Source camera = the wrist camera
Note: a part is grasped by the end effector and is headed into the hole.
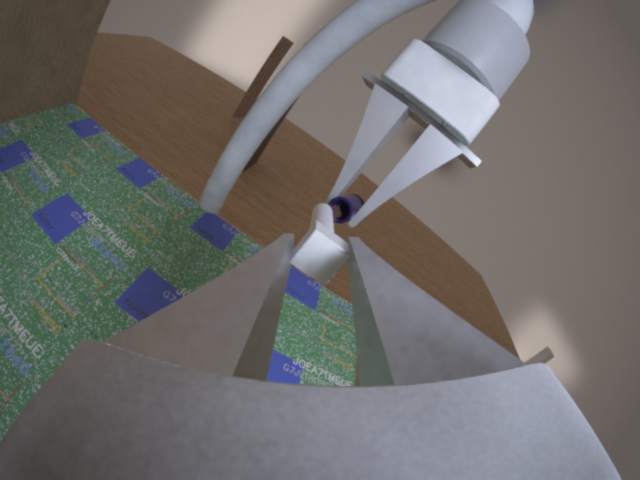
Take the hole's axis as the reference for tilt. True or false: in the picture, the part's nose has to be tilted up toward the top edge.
False

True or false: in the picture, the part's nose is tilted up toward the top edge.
True

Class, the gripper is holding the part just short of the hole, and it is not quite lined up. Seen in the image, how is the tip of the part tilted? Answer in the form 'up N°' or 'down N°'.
up 15°

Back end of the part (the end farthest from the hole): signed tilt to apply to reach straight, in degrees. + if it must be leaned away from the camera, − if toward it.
14°

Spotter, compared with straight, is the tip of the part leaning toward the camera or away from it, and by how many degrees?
Away from the camera, 14°

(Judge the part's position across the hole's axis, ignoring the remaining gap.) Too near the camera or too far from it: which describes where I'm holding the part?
Too far from it.
